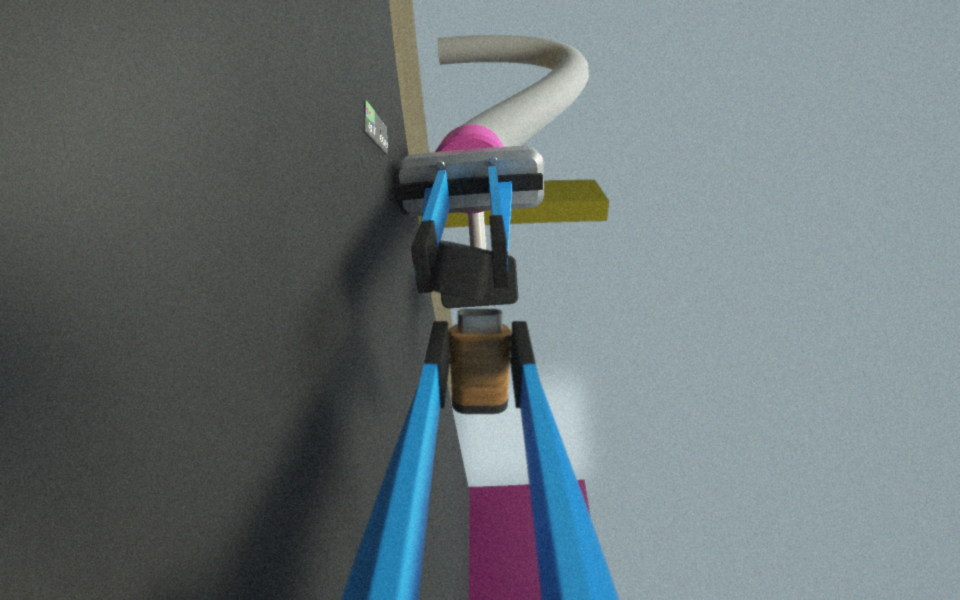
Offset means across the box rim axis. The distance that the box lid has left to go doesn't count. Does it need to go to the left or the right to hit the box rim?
right
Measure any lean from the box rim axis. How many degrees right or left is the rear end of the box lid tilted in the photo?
13° right.
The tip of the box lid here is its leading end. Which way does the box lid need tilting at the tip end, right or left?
Right
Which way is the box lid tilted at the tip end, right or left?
Left
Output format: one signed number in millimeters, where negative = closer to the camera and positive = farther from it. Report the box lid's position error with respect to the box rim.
5
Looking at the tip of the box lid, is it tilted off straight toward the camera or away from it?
Toward
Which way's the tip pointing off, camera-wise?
Toward the camera.
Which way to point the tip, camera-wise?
Away from the camera.
